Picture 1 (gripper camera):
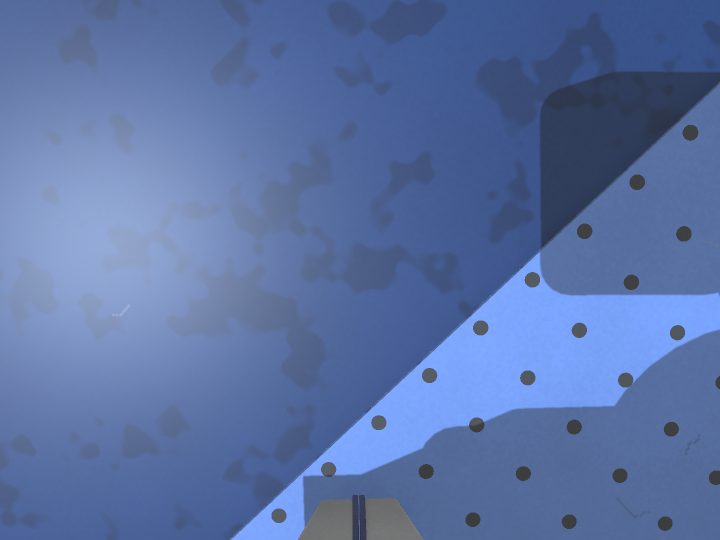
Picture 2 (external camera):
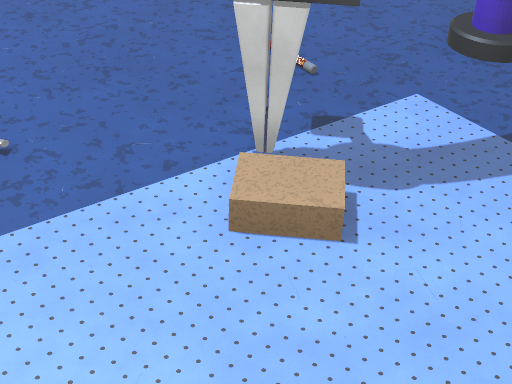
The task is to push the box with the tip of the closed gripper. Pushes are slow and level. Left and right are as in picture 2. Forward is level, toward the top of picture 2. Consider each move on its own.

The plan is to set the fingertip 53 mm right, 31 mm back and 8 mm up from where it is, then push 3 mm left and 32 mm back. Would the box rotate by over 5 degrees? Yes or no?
Yes

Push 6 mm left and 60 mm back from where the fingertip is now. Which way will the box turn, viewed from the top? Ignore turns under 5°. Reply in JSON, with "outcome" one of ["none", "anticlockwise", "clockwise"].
{"outcome": "anticlockwise"}

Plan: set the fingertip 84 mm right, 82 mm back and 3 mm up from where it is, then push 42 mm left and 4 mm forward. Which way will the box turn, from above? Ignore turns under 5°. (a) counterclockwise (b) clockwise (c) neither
c

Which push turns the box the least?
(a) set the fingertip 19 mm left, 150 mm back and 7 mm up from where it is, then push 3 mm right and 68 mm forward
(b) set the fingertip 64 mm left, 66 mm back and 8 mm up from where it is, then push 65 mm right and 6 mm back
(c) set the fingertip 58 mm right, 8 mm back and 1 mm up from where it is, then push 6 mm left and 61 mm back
(b)

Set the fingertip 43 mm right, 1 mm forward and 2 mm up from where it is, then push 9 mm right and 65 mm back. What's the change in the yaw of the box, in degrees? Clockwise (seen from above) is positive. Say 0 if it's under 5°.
21

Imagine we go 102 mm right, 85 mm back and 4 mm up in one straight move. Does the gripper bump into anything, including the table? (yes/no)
yes

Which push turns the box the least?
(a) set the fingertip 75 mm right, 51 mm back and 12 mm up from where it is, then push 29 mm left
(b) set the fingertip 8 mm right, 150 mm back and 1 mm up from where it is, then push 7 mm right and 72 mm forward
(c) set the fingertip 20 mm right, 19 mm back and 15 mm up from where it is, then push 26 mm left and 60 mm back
(b)

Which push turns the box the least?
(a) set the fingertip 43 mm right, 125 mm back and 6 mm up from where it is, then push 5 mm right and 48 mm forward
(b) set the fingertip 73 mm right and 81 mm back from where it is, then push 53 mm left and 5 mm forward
(b)

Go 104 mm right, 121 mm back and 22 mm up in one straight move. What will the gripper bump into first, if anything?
The box
